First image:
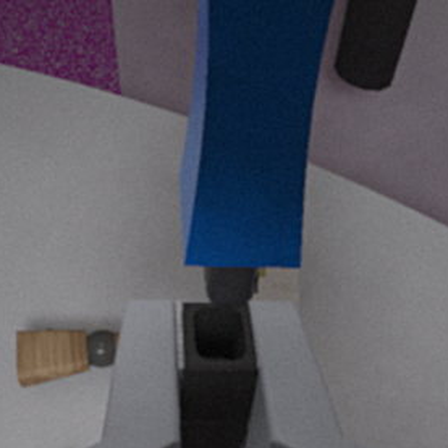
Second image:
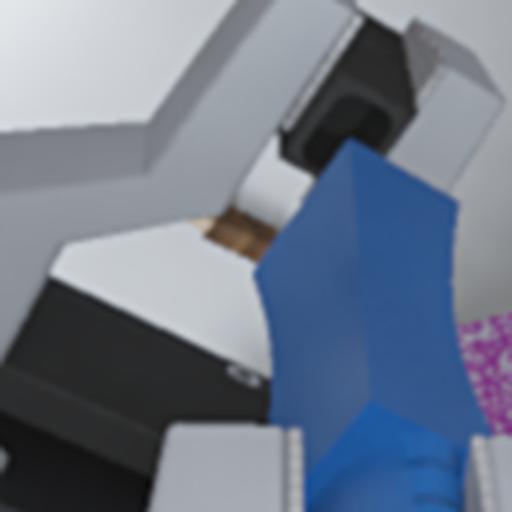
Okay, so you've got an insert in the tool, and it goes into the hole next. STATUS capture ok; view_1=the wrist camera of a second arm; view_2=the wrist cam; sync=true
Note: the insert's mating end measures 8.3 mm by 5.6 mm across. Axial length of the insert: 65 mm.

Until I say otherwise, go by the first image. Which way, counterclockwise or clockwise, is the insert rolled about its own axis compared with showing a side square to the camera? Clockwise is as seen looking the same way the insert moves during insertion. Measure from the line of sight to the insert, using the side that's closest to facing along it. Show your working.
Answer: Across its tip, its midline runs from (209, 289) to (243, 289)
Square to the camera, that would run from (209, 287) to (243, 291)
So it's rolled about 9° counterclockwise
=> Counterclockwise

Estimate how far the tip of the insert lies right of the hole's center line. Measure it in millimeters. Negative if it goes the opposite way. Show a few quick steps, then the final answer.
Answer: Tip at (226, 289), hole at (219, 332)
Gap along the axis ≈ 8.5 mm
Pushed straight in, it lands at (220, 335)
Its miss has a component of 1.7 px right
Scale that way ≈ 7.54 px/mm
Offset = 1.7 / 7.54 = 0.2 mm
=> +0.2

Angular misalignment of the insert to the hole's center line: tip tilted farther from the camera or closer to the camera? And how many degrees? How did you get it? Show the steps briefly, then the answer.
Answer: Tip at (226, 289)
30 mm back along its center line: (252, 54)
If it were straight, that would be at (252, 53)
The difference has a component of 0.1 px closer to the camera
At about 3.68 px/mm, that's 0.1 / 3.68 = 0.0 mm
Its back end leans asin(0.0 / 30) = 0° that way
=> 0°

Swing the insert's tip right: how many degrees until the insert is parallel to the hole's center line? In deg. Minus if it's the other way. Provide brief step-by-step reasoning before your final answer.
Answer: Tip at (226, 289)
30 mm back along its center line: (252, 54)
If it were straight, that would be at (252, 53)
The difference has a component of 0.3 px left
At about 11.23 px/mm, that's 0.3 / 11.23 = 0.0 mm
Its back end leans asin(0.0 / 30) = 0° that way
=> 0

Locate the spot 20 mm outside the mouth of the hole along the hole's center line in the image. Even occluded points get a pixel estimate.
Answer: (233, 210)

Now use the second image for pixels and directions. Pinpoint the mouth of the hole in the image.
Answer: (347, 137)

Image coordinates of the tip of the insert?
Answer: (349, 180)

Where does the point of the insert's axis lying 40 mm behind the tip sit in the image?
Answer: (368, 433)

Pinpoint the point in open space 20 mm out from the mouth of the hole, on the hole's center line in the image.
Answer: (355, 234)

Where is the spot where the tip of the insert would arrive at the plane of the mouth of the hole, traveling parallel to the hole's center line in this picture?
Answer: (346, 142)
